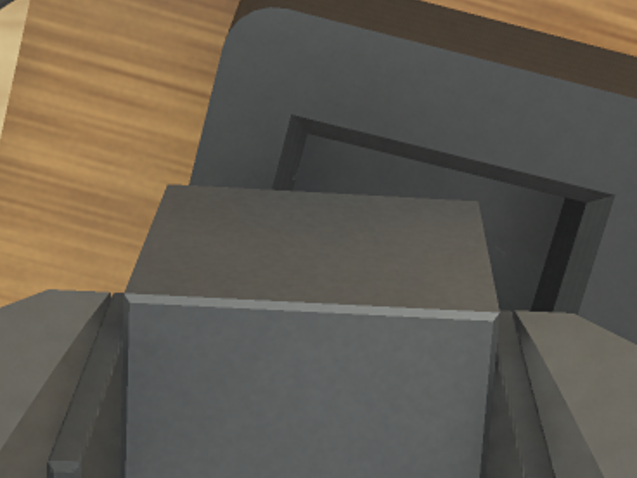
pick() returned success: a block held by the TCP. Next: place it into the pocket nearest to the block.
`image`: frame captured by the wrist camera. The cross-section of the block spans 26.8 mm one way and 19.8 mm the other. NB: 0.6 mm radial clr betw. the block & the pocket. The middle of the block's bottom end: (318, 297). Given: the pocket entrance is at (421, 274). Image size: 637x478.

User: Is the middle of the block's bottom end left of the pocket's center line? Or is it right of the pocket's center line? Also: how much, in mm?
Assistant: left, 9.5 mm
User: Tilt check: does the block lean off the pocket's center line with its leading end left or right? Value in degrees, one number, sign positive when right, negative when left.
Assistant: 0
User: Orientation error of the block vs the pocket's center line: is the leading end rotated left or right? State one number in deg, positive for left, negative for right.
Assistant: 0
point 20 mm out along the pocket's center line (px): (429, 360)
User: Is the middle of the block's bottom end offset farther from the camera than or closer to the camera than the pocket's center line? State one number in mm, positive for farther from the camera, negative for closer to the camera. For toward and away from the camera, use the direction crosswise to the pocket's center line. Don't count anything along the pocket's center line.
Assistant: -2.9
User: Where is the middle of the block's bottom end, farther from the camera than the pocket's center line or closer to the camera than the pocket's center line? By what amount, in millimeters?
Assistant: closer, 2.9 mm
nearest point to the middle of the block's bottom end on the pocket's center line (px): (426, 325)
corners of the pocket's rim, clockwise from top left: (306, 139), (589, 209), (529, 403), (254, 339)
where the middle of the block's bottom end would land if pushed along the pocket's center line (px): (321, 248)
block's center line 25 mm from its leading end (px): (306, 426)
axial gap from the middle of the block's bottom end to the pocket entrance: 12.6 mm
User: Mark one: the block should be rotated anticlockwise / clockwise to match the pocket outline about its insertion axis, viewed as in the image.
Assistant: clockwise
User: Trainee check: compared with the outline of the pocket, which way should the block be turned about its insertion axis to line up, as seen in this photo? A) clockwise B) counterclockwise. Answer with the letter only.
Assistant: A
